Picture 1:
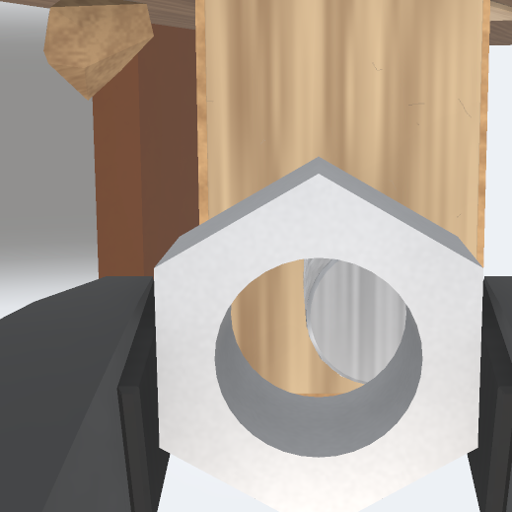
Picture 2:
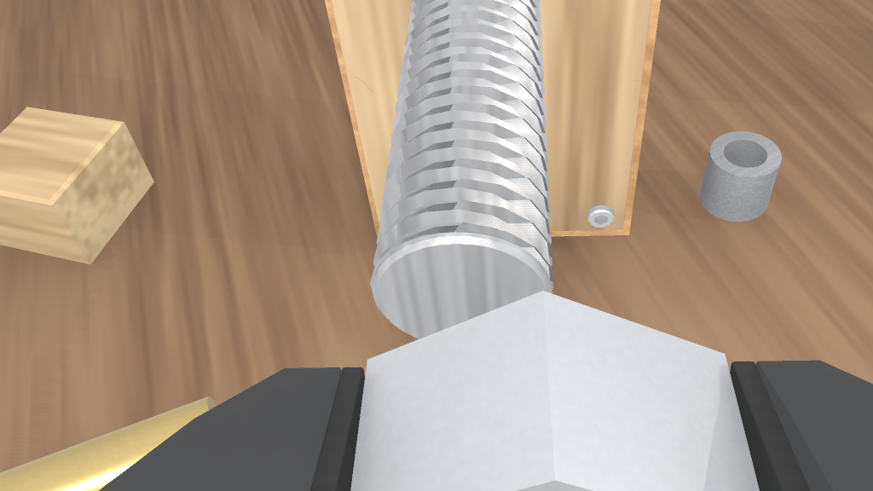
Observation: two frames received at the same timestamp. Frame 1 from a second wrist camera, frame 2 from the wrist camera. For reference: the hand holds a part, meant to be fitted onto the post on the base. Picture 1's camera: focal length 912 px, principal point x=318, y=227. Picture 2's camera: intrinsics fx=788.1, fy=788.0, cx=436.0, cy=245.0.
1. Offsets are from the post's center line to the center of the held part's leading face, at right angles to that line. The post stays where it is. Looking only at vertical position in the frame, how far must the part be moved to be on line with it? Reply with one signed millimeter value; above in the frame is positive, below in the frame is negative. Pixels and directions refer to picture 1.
-3.0 mm
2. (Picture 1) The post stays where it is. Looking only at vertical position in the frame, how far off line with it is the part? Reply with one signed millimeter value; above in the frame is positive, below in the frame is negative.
+3.0 mm
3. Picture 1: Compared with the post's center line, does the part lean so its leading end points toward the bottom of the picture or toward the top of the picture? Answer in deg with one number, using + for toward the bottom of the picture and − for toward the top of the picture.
-2
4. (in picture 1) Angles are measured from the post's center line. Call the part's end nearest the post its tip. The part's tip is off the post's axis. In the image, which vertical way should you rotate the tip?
Down
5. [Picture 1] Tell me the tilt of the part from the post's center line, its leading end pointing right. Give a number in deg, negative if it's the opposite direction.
1
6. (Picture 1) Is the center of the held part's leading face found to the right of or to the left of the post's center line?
Left
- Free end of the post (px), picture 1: x=379, y=315
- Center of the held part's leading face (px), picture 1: x=318, y=313
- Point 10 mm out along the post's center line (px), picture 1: x=387, y=335
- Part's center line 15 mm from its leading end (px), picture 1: x=318, y=353
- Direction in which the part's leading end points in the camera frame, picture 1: [0.00, -0.18, 0.98]
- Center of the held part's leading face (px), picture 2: x=541, y=408
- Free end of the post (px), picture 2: x=461, y=299
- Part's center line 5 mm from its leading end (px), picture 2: x=544, y=454
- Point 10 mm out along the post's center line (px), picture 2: x=457, y=380
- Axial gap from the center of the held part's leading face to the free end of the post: 11.3 mm
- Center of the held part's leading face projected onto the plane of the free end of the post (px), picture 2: x=538, y=316
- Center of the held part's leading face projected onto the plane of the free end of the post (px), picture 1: x=317, y=293
